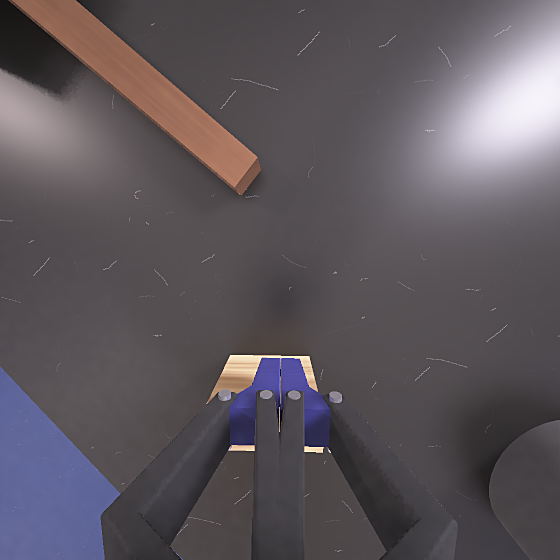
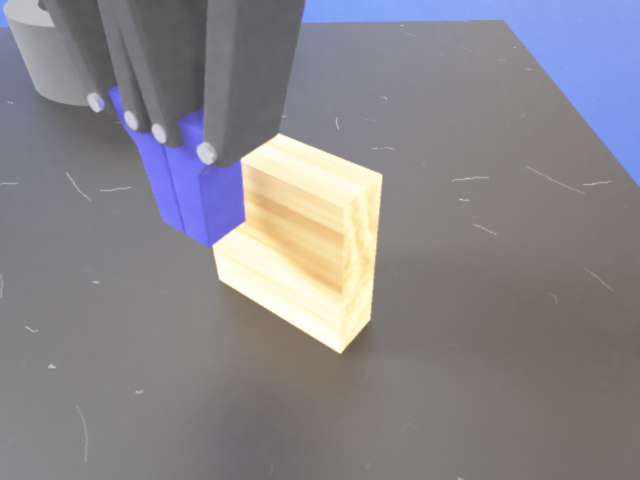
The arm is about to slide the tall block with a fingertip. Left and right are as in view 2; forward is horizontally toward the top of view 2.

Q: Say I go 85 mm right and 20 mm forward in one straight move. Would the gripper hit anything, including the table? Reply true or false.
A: true
